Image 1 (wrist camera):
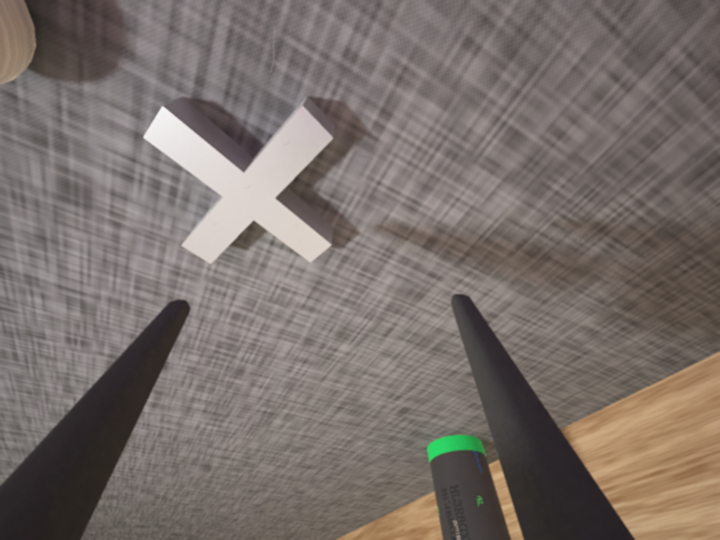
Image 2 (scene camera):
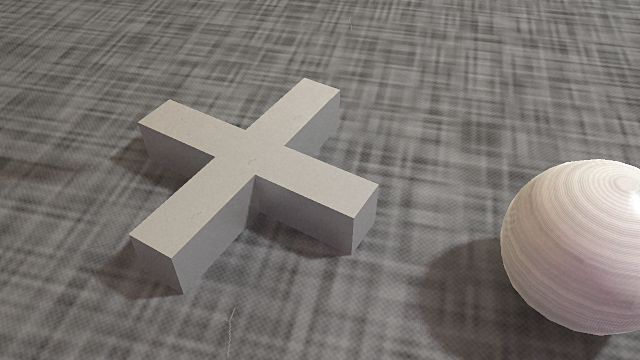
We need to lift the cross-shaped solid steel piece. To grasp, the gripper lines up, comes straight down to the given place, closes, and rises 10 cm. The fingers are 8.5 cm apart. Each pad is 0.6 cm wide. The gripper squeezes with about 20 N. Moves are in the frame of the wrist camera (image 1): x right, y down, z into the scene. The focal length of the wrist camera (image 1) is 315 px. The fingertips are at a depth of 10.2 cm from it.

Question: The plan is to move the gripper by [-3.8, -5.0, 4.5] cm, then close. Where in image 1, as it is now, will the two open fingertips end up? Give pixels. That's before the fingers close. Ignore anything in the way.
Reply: [159, 187] and [342, 184]

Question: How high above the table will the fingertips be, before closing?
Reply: 0.8 cm

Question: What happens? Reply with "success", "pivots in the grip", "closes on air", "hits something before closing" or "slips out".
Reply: success

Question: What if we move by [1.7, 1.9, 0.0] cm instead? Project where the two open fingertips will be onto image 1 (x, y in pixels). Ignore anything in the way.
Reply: [240, 362] and [502, 356]

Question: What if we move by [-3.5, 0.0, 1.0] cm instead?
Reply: [105, 301] and [345, 296]

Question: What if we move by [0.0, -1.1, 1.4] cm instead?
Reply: [209, 271] and [440, 267]

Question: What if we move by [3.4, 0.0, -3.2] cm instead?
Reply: [266, 321] and [647, 313]
